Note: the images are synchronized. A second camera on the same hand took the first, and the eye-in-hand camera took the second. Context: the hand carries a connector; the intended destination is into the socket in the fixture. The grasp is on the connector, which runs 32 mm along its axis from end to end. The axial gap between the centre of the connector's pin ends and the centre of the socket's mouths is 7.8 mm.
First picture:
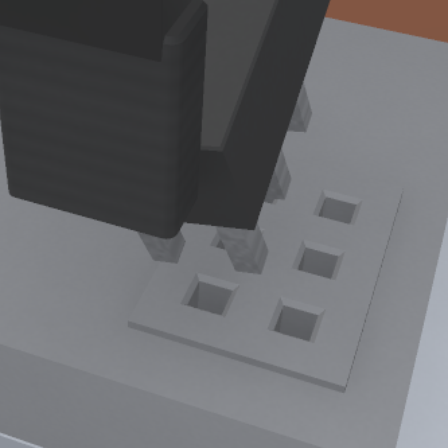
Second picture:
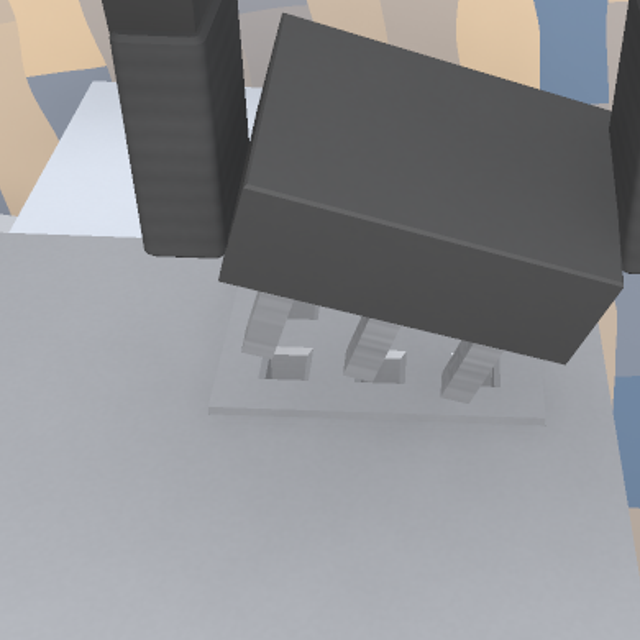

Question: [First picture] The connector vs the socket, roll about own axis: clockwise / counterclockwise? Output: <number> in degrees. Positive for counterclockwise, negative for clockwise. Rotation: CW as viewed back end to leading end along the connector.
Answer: 0.0
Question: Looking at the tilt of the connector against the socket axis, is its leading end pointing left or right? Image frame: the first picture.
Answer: right
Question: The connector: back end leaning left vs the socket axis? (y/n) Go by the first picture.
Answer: yes
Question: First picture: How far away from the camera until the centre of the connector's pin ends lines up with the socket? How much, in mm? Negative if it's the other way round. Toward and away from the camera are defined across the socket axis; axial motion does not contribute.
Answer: -4
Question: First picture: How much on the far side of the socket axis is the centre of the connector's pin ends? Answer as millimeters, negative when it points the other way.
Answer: 4
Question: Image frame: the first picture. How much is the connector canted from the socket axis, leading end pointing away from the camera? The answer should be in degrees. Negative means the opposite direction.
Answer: 13.5
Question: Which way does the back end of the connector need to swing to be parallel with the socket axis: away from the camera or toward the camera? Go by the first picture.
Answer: away
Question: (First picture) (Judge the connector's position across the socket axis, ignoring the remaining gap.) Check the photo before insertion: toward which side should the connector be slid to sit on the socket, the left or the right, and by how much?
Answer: The right, 7 mm
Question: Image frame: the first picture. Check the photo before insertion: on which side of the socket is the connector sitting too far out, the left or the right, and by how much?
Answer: The left, 7 mm
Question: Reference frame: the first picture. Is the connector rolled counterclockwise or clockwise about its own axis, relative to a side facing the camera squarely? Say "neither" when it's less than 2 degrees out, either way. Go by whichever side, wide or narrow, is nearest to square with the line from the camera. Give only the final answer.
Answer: clockwise
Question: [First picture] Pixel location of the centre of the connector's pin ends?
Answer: (235, 184)
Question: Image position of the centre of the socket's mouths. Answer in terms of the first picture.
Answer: (277, 248)
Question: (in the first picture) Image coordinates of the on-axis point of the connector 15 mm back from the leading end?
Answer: (207, 114)
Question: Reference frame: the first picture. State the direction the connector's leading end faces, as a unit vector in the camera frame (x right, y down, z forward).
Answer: [0.27, 0.61, 0.75]
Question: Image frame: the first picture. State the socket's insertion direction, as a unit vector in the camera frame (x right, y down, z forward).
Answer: [-0.04, 0.77, 0.64]
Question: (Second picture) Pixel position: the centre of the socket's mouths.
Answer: (383, 336)
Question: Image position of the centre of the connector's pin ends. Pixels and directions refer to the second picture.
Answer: (364, 325)
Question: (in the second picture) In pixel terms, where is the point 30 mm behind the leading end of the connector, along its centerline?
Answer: (442, 157)
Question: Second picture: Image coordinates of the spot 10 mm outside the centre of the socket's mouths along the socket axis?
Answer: (383, 274)
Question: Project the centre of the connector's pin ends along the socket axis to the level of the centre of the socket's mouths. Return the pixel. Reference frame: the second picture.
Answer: (364, 374)
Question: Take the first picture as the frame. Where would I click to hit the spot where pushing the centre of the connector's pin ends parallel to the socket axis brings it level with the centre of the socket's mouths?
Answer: (231, 225)
